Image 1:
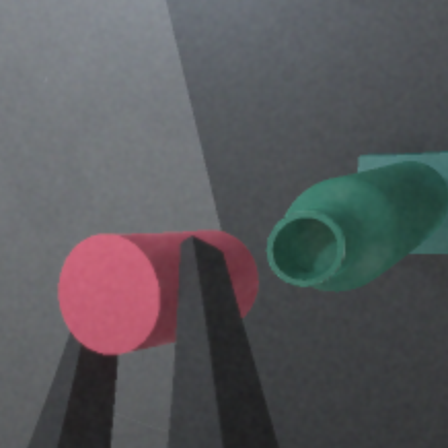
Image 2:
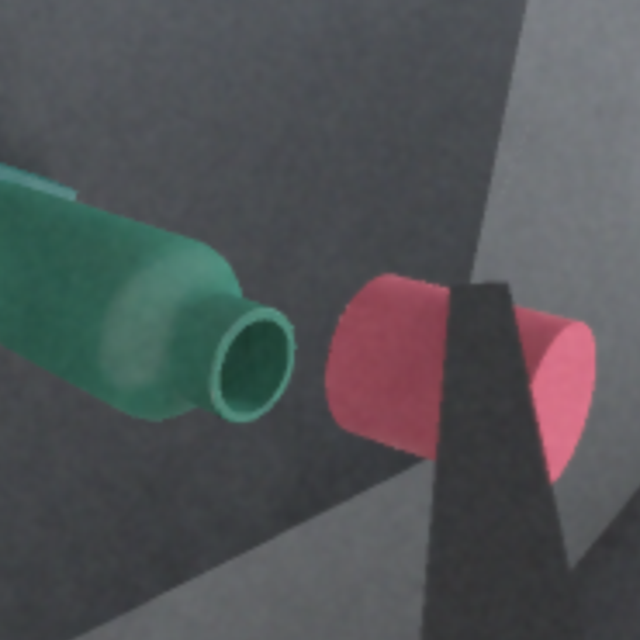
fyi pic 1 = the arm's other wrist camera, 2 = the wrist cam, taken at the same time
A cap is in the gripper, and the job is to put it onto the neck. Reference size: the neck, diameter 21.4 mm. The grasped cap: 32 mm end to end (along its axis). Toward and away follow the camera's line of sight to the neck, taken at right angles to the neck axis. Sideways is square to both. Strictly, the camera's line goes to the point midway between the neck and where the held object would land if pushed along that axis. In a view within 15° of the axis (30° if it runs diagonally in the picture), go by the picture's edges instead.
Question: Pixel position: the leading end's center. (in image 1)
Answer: [209, 280]
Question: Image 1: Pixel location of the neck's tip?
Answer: [304, 249]
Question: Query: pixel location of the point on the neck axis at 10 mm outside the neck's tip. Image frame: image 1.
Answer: [286, 255]
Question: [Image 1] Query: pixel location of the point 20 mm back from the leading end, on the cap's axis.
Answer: [148, 289]
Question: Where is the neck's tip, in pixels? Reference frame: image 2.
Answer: [255, 367]
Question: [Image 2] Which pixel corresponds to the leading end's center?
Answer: [374, 353]
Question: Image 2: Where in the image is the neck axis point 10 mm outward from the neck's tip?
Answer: [296, 384]
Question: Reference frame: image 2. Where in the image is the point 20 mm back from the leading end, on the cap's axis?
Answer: [486, 387]
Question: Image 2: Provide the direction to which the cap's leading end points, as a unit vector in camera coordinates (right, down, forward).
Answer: [-0.86, -0.26, 0.44]
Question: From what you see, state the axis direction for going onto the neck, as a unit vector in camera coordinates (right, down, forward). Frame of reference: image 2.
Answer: [-0.82, -0.31, 0.48]
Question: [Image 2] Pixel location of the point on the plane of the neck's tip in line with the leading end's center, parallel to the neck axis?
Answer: [253, 309]
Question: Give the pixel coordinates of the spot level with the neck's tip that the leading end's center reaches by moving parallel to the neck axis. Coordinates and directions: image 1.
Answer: [266, 262]
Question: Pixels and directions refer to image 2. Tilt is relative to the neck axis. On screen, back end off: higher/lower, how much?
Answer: Higher, 3.5°
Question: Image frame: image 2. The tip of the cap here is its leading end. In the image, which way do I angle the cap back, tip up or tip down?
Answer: Tip up
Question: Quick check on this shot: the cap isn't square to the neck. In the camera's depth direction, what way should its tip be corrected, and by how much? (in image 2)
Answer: Away from the camera, 2.1°
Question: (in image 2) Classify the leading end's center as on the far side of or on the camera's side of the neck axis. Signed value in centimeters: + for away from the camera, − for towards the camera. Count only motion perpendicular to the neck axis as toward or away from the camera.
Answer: -0.62
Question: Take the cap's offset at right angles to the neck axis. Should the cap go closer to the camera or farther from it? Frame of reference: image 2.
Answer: Farther
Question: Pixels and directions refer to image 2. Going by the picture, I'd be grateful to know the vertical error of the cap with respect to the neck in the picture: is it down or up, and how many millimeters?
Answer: Up, 9.2 mm
